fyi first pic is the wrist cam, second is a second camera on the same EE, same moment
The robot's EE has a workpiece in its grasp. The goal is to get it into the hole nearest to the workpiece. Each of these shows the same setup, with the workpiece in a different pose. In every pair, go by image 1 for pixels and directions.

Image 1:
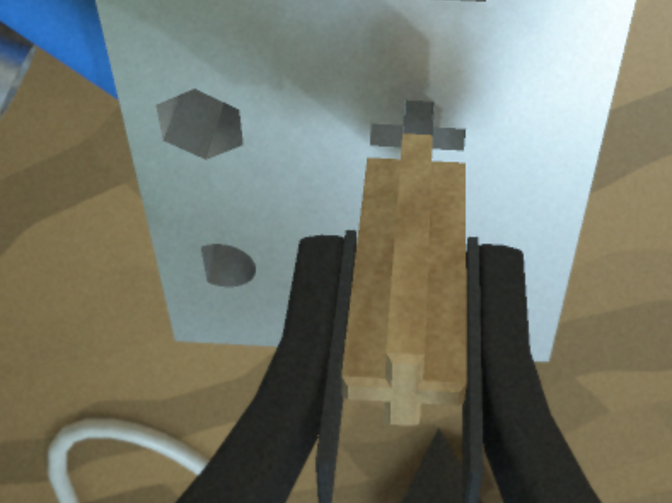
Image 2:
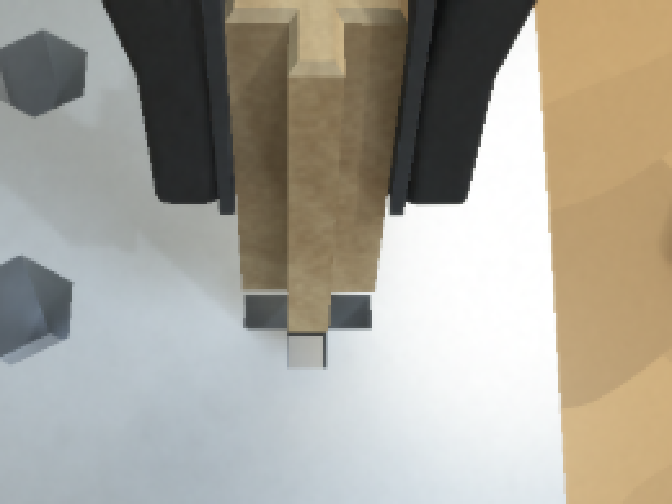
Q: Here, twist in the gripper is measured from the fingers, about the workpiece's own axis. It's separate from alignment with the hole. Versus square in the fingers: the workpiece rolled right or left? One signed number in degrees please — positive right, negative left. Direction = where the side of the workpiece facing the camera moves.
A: 0
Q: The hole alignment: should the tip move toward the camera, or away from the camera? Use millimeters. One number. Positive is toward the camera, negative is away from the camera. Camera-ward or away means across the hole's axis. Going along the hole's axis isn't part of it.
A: 0.0
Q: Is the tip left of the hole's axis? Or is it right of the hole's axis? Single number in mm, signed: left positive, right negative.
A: 0.0
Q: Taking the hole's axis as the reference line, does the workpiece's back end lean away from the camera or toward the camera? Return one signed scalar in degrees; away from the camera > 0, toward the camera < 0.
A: 0
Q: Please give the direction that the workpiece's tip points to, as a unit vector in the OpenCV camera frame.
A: [0.04, -0.65, 0.76]

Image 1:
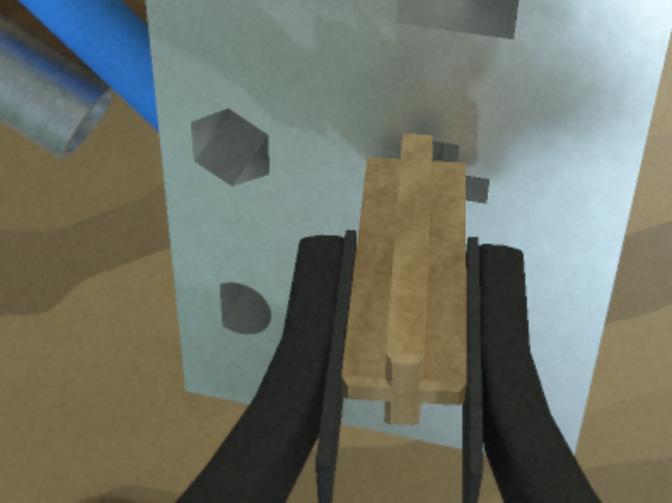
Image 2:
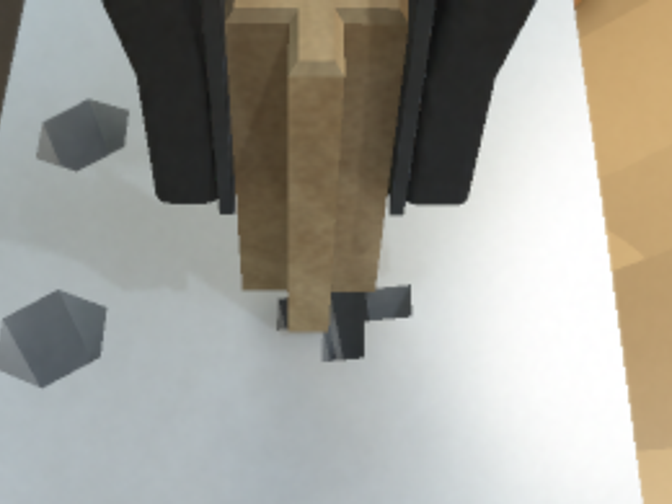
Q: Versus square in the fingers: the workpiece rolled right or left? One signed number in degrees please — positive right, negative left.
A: 0
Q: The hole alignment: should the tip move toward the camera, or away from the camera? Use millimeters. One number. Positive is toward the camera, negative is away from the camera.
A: -2.7
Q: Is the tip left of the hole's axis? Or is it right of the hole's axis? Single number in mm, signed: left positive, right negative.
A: 4.7
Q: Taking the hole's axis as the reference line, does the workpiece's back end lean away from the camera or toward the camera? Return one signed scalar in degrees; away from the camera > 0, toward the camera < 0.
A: 8
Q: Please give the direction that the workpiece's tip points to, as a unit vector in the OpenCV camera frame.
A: [0.04, -0.65, 0.76]

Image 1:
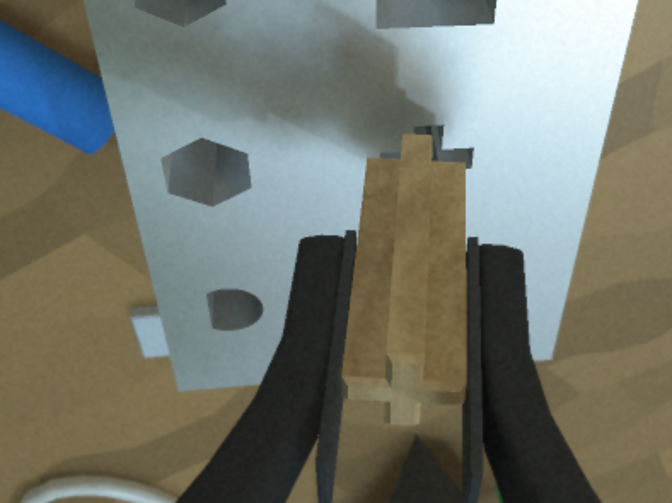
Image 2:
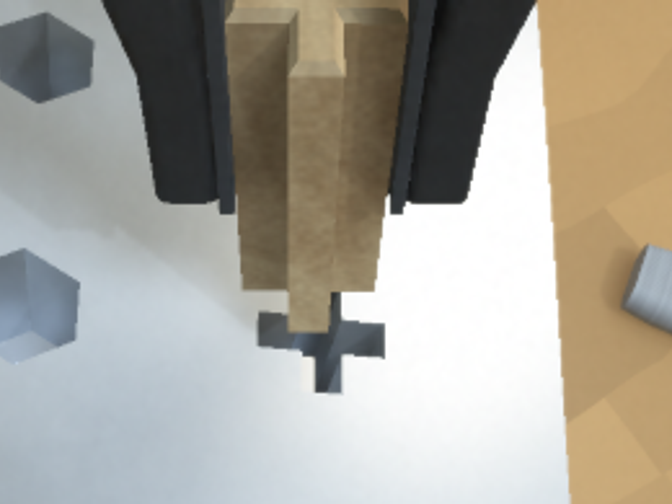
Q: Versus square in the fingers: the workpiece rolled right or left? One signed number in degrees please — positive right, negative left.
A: 0
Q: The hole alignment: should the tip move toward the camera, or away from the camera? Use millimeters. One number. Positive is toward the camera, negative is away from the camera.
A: -4.5
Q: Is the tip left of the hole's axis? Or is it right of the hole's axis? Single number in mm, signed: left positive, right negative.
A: 1.9
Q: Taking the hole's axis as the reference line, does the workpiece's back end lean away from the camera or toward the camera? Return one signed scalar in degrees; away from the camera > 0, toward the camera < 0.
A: -1
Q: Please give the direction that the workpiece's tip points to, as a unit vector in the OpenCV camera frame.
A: [0.04, -0.65, 0.76]

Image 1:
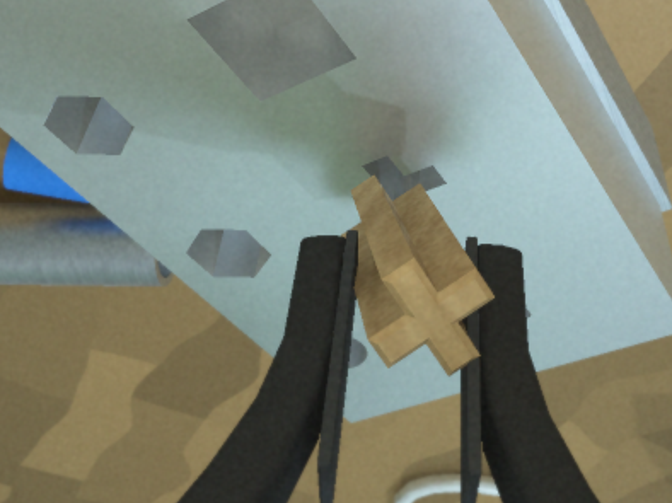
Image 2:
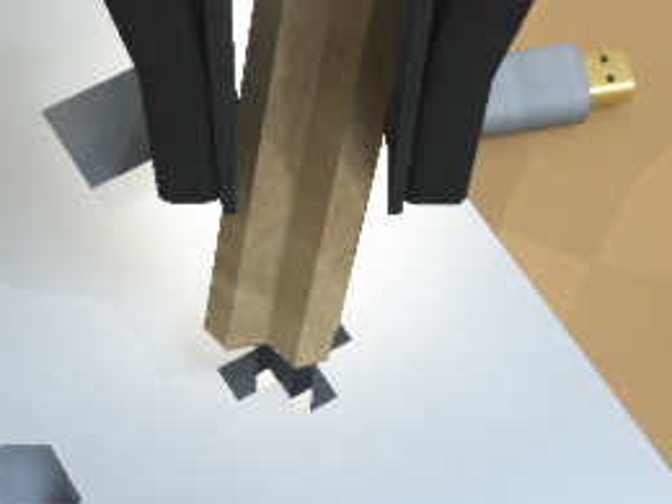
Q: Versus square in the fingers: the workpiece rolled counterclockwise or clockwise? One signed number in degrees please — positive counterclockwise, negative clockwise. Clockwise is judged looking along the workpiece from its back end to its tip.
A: 35
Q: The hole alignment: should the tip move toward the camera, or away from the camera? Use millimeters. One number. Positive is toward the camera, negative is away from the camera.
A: 0.9
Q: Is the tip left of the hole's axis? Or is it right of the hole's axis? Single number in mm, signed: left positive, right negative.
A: 1.7
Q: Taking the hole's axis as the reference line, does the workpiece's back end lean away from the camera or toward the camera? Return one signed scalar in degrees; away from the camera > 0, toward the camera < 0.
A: -32
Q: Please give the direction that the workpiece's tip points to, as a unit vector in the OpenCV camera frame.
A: [-0.16, -0.19, 0.97]

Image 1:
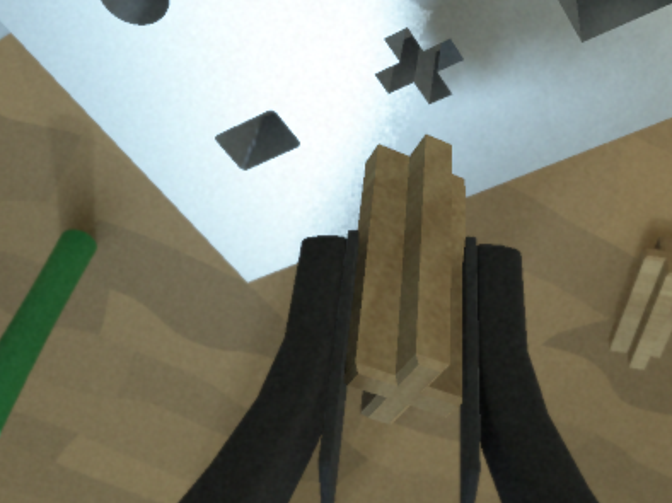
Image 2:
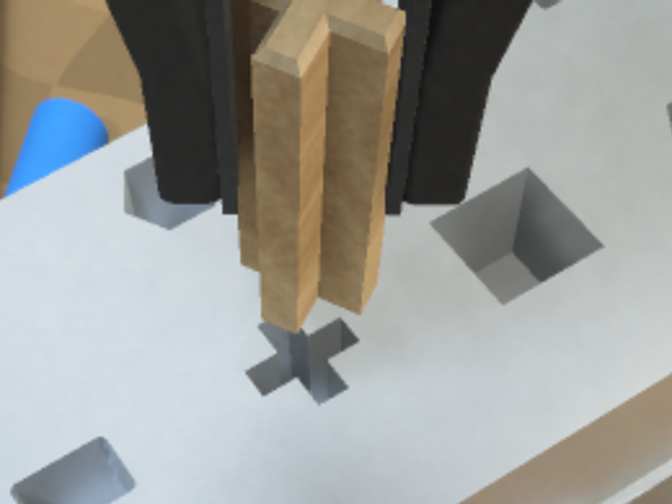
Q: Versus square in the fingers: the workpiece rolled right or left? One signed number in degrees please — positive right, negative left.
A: 26
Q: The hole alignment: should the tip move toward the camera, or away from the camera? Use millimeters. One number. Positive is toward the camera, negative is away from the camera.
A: 4.6
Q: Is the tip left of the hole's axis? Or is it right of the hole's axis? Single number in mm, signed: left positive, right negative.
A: -2.0
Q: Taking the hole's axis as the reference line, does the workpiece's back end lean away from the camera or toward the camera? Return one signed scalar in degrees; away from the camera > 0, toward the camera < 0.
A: 4
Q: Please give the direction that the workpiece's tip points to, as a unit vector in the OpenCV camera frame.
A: [0.04, -0.65, 0.76]

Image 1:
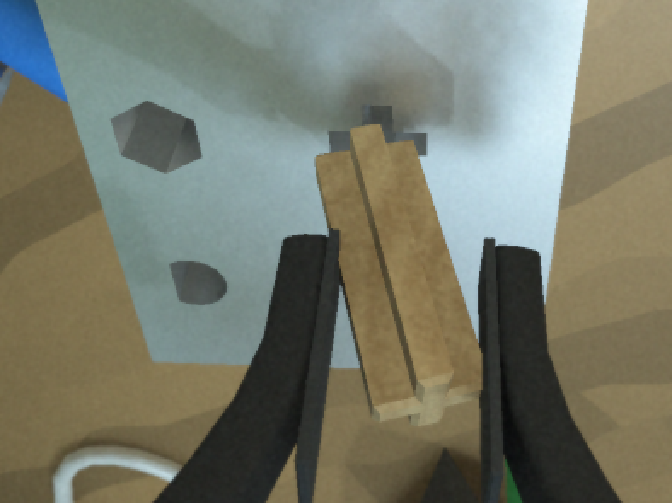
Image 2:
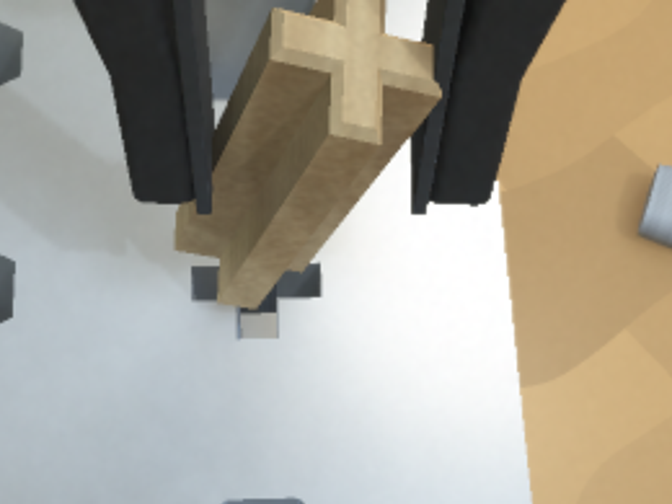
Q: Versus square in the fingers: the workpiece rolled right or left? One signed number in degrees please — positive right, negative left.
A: 2
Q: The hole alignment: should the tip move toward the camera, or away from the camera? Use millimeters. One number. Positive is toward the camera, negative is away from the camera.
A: -1.7
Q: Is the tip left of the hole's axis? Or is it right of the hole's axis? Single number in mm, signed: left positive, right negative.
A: 2.2
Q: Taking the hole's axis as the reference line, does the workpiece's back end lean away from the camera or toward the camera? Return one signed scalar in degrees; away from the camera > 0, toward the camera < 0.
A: 11
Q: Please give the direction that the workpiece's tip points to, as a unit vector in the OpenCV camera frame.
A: [-0.25, -0.77, 0.58]
